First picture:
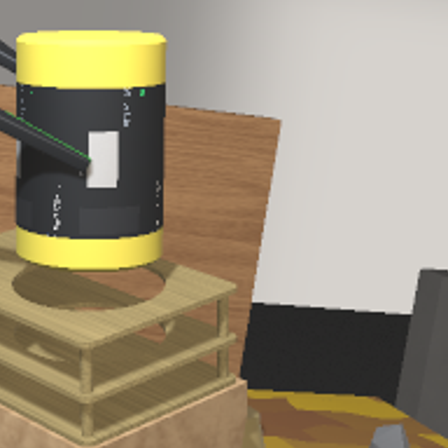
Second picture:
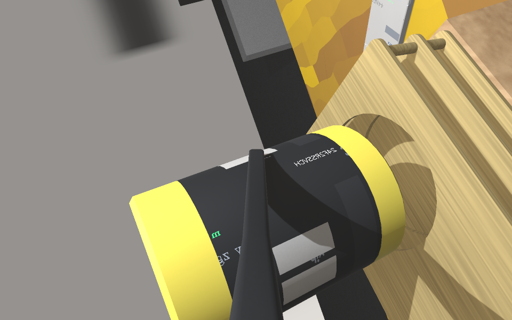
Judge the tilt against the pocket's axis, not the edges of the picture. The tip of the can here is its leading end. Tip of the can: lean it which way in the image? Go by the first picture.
Right
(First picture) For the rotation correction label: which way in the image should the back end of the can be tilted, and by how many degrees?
Left, 2°
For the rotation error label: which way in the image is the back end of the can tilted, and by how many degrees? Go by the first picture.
Right, 2°
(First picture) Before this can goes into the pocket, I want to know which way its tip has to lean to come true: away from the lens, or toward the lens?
Away from the lens
